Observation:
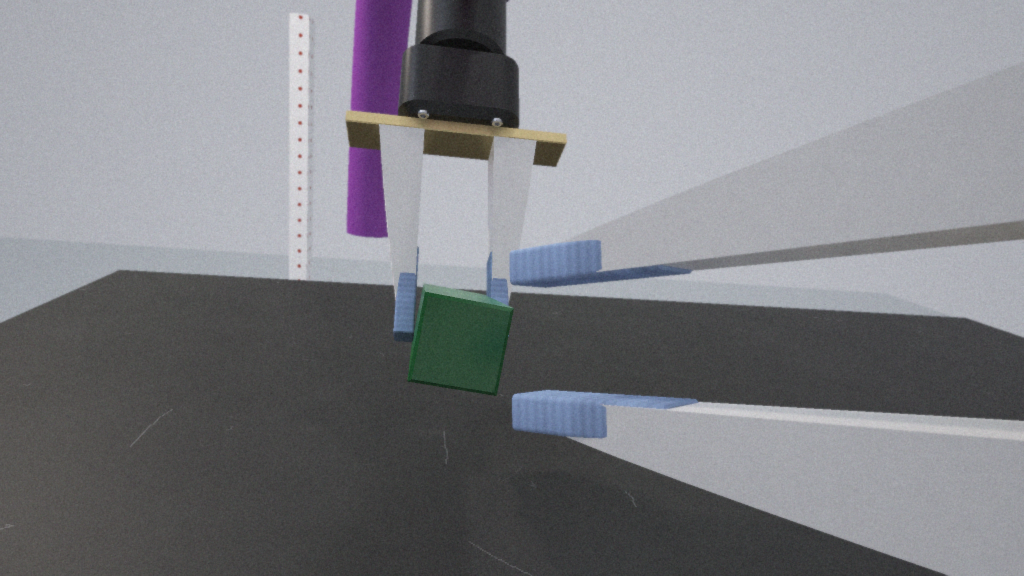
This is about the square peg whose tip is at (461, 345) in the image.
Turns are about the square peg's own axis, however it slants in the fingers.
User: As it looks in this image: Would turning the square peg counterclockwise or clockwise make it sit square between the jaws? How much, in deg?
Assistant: 8° counterclockwise
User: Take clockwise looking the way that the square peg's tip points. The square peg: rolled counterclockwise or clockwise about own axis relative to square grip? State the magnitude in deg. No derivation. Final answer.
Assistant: 8° counterclockwise
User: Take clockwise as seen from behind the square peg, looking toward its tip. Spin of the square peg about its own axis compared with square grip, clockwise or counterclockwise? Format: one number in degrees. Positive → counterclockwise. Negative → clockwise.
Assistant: 8
